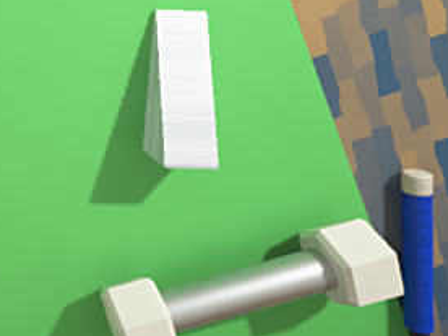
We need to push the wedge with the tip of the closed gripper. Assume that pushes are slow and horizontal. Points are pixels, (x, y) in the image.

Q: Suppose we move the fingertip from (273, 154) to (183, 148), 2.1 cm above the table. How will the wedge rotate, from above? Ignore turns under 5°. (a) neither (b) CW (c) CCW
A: b
